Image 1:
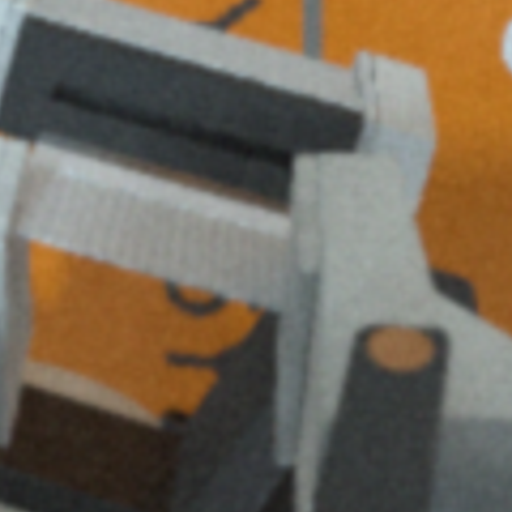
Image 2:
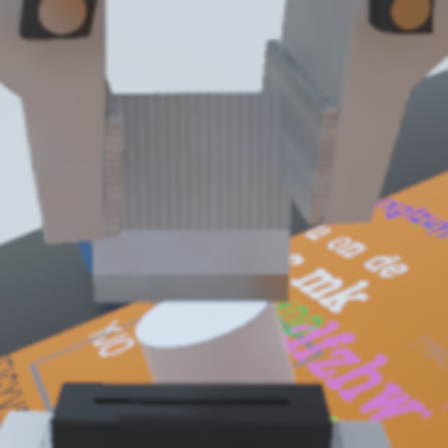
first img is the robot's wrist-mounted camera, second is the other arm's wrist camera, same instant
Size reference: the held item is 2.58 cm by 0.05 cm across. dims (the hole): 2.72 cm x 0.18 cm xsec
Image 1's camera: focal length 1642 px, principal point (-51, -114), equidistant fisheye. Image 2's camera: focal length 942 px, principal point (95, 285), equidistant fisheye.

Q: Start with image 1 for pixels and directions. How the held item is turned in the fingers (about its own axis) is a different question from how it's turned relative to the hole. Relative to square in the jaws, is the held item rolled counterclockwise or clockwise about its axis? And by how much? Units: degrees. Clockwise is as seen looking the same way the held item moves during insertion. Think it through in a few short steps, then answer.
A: Across its leading end, its midline runs from (47, 135) to (289, 206)
Square in the fingers, that would run from (42, 164) to (295, 177)
So it's rolled about 14° clockwise
=> 14° clockwise
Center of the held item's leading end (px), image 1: (168, 171)
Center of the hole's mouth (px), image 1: (176, 129)
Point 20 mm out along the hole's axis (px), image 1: (167, 188)
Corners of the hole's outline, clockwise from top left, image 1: (55, 84), (301, 156), (296, 172), (51, 100)
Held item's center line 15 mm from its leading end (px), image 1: (160, 221)
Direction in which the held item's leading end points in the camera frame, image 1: [0.18, -0.13, 0.98]
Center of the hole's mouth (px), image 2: (191, 401)
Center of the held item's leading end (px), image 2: (191, 302)
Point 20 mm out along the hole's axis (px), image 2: (192, 263)
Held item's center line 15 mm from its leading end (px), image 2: (190, 191)
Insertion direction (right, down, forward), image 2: [0.03, 0.95, 0.32]
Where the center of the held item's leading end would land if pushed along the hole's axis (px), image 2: (190, 401)
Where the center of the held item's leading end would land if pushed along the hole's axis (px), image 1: (175, 129)
